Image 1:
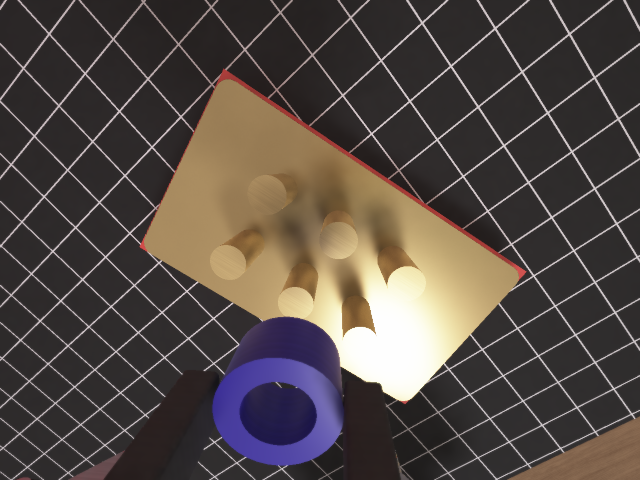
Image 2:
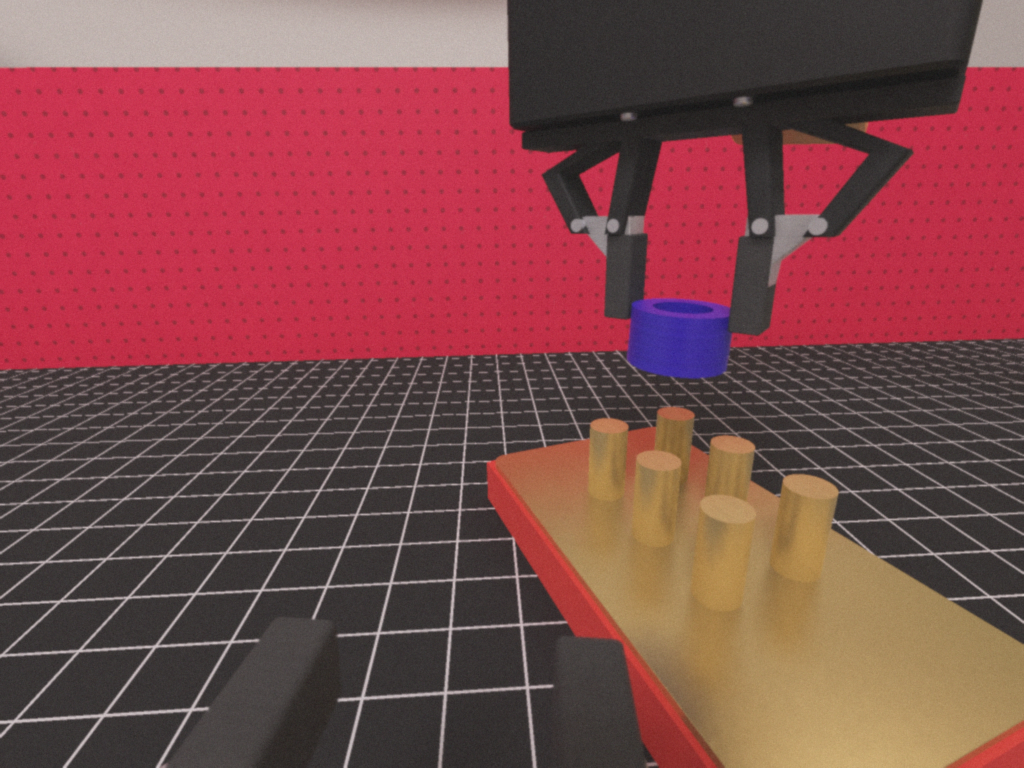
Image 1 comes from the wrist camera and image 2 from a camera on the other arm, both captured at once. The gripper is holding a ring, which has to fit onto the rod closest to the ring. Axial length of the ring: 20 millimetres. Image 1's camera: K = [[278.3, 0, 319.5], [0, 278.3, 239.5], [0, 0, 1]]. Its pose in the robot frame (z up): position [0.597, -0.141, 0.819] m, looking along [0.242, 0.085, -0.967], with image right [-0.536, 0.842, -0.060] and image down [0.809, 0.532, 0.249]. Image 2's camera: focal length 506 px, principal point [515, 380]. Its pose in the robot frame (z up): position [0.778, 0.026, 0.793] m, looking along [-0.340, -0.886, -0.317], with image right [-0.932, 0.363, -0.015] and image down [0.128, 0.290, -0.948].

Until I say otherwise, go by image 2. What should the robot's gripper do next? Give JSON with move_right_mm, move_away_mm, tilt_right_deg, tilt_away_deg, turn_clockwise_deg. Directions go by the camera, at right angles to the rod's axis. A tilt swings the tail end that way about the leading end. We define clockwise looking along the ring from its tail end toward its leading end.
{"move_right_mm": -3.0, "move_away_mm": 1.7, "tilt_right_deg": -2, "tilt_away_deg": 1, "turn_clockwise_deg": 0}
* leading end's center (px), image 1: [288, 363]
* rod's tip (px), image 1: [295, 303]
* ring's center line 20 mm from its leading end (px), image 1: [278, 413]
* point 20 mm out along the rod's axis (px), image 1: [288, 326]
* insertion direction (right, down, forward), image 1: [0.06, -0.25, 0.97]
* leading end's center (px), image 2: [675, 362]
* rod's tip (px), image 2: [658, 460]
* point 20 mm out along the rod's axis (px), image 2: [662, 413]
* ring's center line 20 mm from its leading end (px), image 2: [682, 308]
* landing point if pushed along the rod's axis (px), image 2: [666, 463]
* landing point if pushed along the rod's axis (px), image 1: [302, 305]
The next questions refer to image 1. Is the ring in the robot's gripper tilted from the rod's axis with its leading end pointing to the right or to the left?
left
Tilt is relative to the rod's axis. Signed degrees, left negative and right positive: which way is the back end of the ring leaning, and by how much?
+2°
